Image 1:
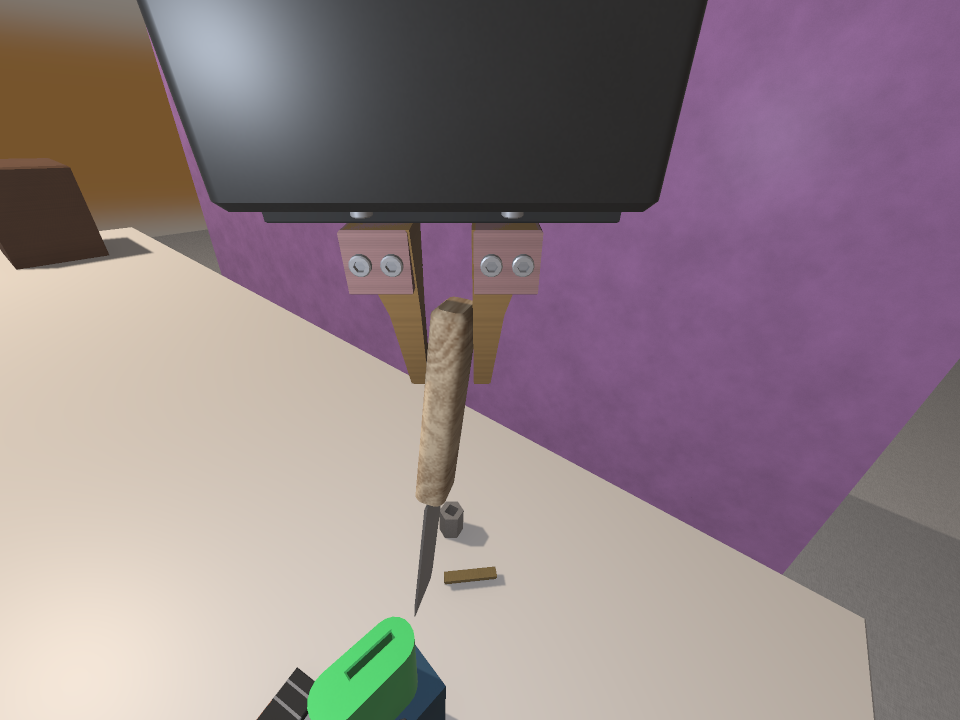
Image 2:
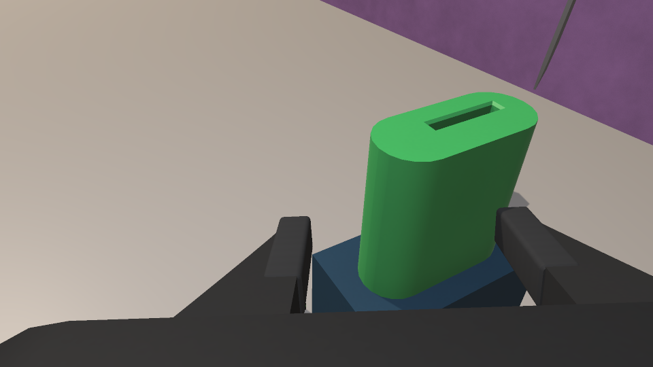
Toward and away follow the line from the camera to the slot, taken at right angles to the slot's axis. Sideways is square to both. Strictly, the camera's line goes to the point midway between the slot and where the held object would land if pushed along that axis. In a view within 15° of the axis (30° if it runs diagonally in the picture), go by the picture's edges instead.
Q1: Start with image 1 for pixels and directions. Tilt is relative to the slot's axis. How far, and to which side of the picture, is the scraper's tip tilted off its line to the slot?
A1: 5.8° to the left
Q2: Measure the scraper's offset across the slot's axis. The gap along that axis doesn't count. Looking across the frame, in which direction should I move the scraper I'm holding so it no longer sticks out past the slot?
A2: To the left.
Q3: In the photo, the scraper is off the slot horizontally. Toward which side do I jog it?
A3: The left side
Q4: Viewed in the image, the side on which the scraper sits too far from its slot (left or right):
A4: Right
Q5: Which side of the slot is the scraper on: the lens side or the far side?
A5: the far side
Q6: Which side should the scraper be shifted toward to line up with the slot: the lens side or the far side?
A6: the lens side
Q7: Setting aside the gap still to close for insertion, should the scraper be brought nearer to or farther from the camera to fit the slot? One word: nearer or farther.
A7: nearer
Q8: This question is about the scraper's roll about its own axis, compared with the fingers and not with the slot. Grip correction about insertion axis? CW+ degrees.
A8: -14.8°
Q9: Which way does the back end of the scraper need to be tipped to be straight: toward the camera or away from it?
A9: The back end needs to be tipped toward the camera.
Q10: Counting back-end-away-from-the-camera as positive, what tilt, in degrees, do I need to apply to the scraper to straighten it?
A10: -2.6 degrees
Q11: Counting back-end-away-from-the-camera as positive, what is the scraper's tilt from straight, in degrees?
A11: 2.6 degrees
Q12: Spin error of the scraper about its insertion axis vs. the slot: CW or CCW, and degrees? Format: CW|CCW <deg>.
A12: CCW 29.6
